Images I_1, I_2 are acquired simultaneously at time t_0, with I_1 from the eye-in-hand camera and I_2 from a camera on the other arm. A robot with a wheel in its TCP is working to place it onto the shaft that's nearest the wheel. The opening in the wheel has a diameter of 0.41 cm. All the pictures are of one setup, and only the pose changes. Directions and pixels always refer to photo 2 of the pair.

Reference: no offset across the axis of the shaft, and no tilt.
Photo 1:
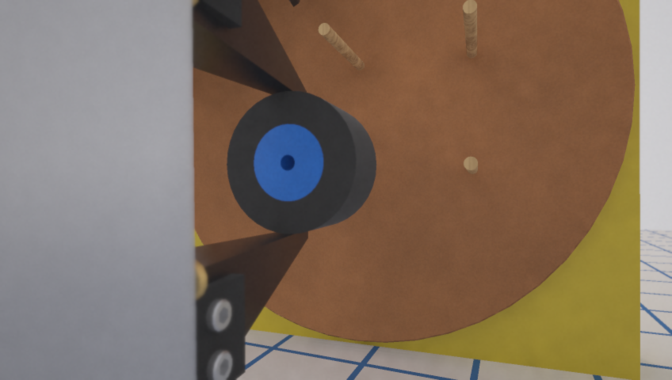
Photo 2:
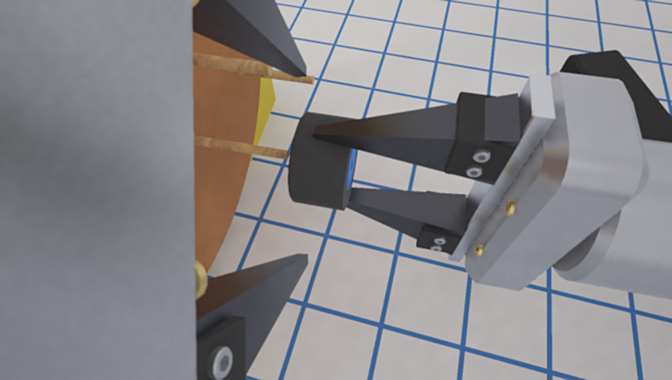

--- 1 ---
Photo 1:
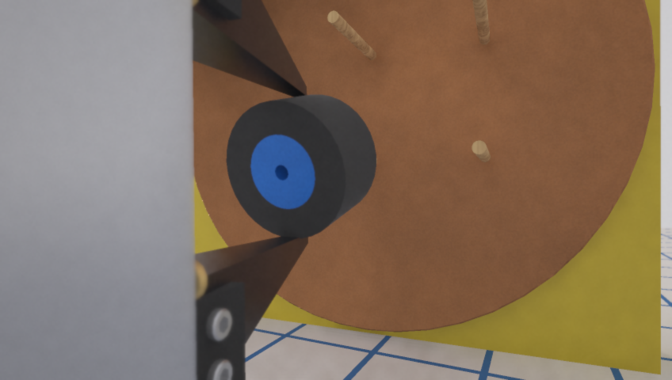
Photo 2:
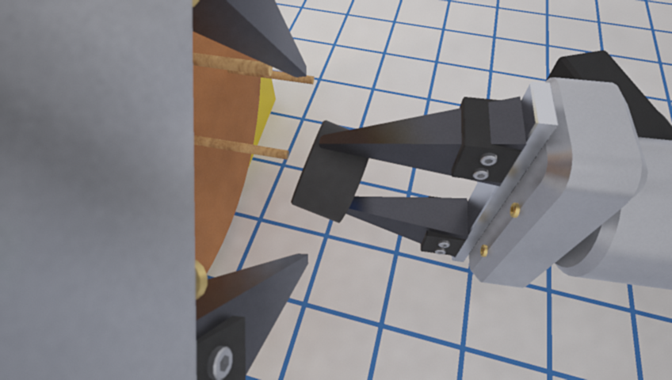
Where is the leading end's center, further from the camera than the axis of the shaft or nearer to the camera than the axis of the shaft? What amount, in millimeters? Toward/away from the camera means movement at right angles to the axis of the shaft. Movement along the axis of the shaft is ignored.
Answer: 0.5 mm further
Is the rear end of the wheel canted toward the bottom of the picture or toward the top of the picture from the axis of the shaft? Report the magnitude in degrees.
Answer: 13° down
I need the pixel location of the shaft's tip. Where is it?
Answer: (287, 155)
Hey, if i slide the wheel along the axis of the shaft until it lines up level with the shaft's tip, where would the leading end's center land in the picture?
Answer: (287, 158)
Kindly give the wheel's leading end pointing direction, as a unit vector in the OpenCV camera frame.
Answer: [-0.93, -0.37, -0.07]

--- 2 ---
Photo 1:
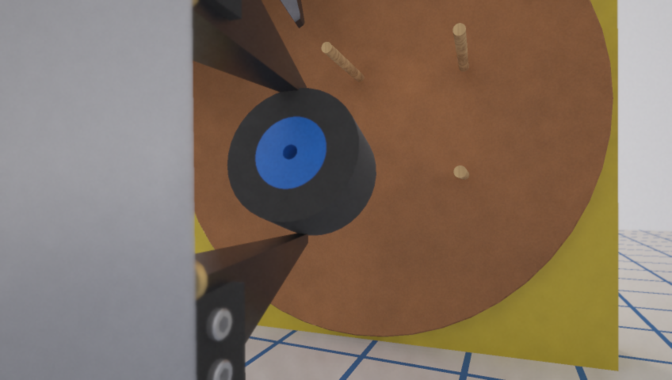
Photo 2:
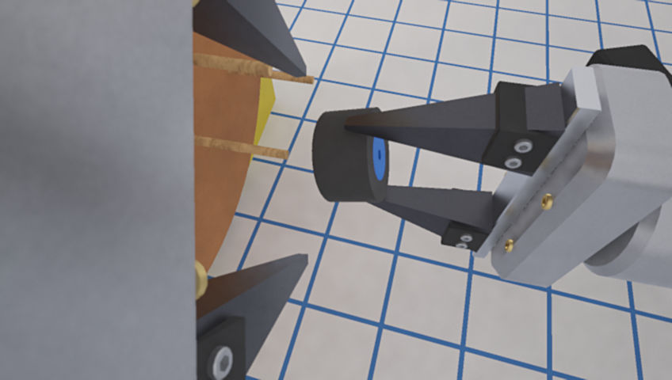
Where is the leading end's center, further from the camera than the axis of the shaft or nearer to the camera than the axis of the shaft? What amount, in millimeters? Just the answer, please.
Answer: 2.8 mm further
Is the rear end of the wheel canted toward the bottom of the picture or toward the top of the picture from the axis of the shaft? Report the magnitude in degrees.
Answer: 11° up
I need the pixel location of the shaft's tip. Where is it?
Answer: (287, 155)
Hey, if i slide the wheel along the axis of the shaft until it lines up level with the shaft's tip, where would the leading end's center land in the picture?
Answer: (290, 150)
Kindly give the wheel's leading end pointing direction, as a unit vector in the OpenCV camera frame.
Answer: [-0.94, 0.01, 0.34]

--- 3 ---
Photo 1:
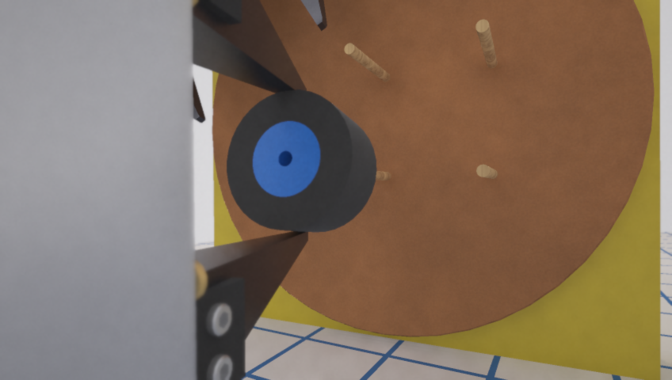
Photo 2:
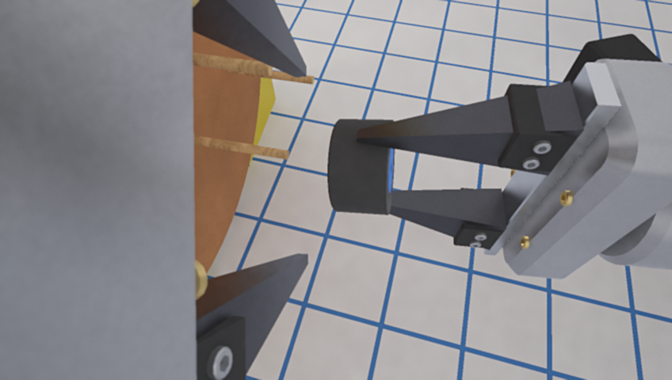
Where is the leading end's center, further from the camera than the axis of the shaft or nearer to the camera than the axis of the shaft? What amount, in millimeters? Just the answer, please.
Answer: 0.7 mm nearer
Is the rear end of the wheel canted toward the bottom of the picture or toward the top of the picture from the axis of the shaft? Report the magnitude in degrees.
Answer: 7° up
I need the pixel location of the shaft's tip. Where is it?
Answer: (287, 155)
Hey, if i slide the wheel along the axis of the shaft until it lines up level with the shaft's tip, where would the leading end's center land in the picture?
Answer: (286, 157)
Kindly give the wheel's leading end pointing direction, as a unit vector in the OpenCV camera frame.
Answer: [-0.98, -0.05, 0.21]
